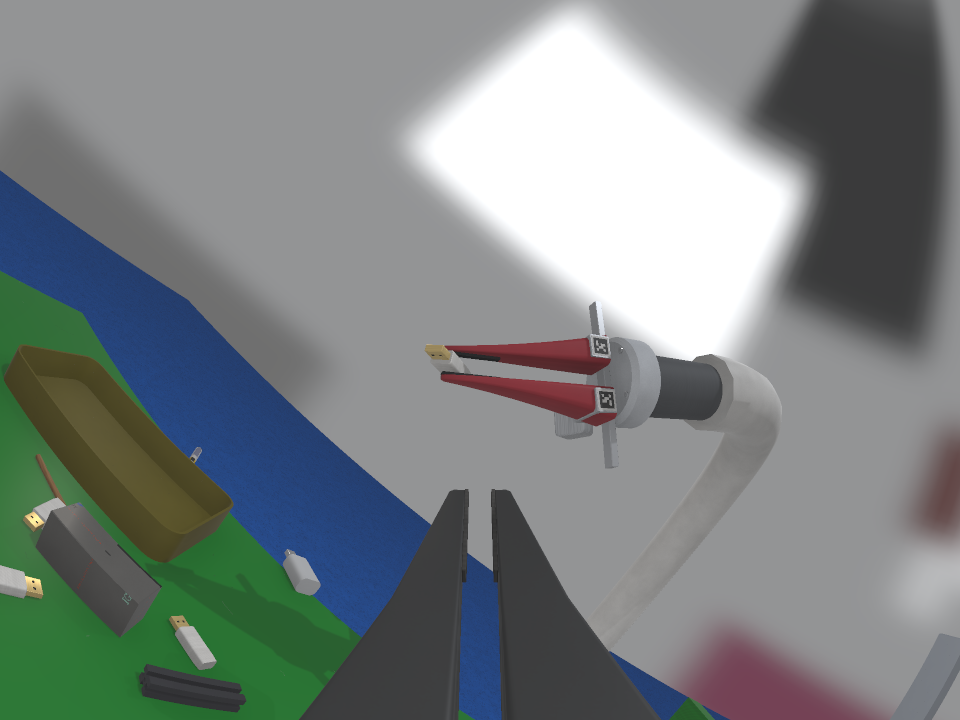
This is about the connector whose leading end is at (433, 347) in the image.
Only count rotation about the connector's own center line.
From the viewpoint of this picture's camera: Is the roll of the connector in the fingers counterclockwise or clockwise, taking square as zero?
clockwise
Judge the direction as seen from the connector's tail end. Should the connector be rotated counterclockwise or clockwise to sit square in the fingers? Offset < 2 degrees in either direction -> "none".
clockwise
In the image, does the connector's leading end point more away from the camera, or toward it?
toward
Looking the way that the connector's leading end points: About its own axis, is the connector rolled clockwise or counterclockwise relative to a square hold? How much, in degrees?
11.0 degrees counterclockwise
